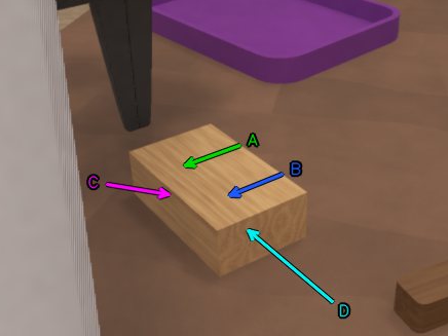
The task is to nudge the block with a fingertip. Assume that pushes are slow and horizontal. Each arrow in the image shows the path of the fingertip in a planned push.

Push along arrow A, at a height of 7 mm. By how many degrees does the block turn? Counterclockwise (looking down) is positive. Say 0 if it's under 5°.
24
